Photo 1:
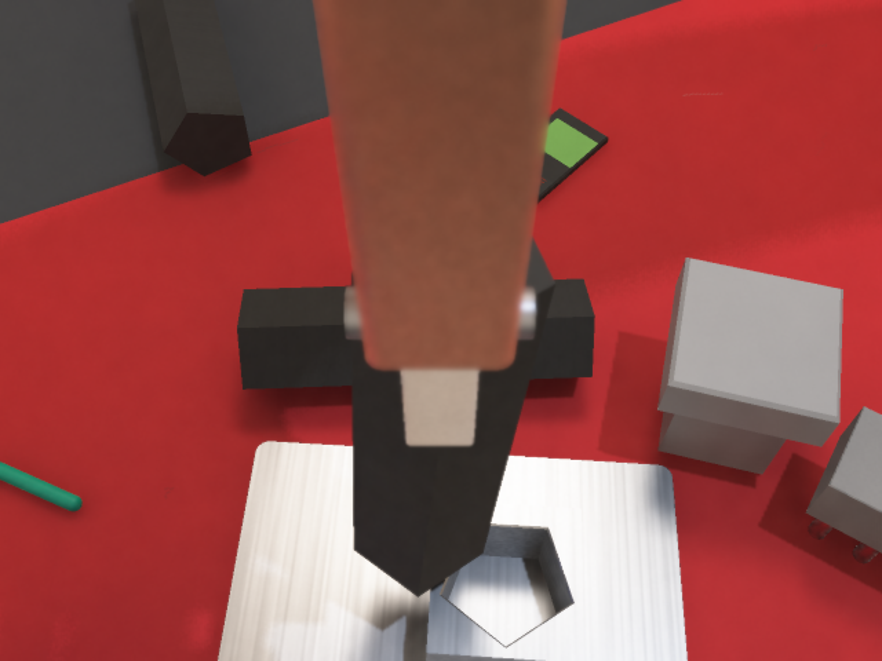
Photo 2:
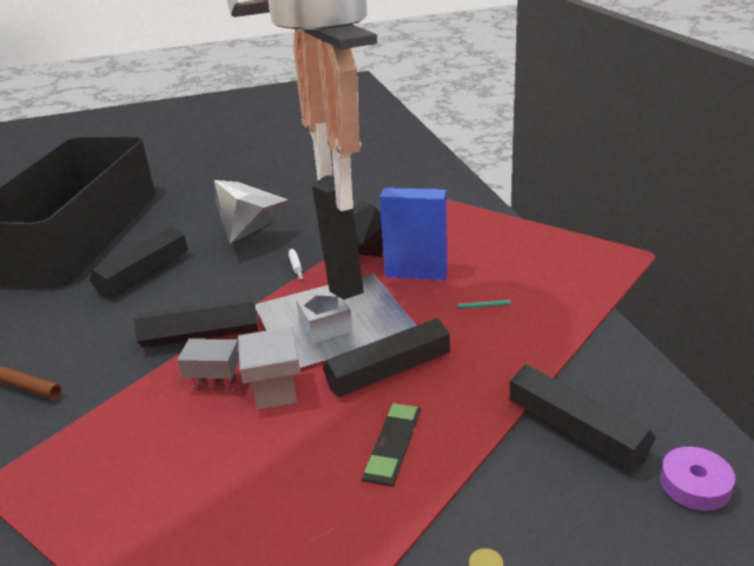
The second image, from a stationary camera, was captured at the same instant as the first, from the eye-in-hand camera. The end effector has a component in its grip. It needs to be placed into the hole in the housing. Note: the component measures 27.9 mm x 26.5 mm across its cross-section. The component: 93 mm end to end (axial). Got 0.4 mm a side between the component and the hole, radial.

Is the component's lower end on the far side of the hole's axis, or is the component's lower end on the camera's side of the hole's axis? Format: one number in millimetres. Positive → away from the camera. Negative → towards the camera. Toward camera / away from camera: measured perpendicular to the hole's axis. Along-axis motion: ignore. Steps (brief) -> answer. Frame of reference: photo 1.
Photo 1: tip at (418, 531), hole at (507, 577)
Photo 2: tip at (347, 289), hole at (322, 303)
Let g be the gap along the axis, d the offset away from photo 1's camera, and s the offset to the right in photo 1
s ≈ -20.4 mm
In photo 1 it looks 4.8 mm out along the axis: 0.35 g + 0.93 d + 0.12 s = 4.8
In photo 2 it looks 8.9 mm out along the axis: 0.84 g - 0.53 d - 0.11 s = 8.9
Solving: g = 10.4 mm, d = 3.9 mm
Answer: 3.9

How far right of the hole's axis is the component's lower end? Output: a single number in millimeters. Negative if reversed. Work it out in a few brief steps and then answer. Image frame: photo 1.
Tip at (418, 531), hole at (507, 577)
Gap along the axis ≈ 10.5 mm
Pushed straight in, it lands at (418, 549)
Its miss has a component of 91.2 px left
Scale that way ≈ 4.46 px/mm
Offset = 91.2 / 4.46 = 20.4 mm
Answer: -20.4

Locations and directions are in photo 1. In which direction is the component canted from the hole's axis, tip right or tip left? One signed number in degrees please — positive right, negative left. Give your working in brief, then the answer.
Tip at (418, 531)
30 mm back along its center line: (426, 467)
If it were straight, that would be at (419, 471)
The difference has a component of 7.2 px right
At about 5.22 px/mm, that's 7.2 / 5.22 = 1.4 mm
Its tail end leans asin(1.4 / 30) = 3° that way, so its tip points left
Answer: -3

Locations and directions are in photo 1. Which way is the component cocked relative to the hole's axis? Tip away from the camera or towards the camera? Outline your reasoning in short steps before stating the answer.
If it were straight, the component would be seen about 22° from end-on
It's seen about 24° from end-on
Its tail end leans 24 - 22 = 2° away from the camera, so its tip points towards the camera
Answer: Towards

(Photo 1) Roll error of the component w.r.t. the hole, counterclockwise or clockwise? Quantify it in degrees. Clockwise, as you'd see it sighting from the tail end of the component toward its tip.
Counterclockwise, 3°
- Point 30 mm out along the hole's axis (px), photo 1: (519, 525)
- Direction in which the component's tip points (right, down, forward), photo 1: [-0.07, 0.57, 0.82]
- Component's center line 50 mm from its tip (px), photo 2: (339, 234)
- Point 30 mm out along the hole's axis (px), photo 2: (318, 271)
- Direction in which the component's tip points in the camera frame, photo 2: [0.09, 0.82, 0.56]
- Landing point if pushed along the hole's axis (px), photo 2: (348, 300)

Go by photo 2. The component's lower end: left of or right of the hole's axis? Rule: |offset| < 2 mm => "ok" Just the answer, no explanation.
Right
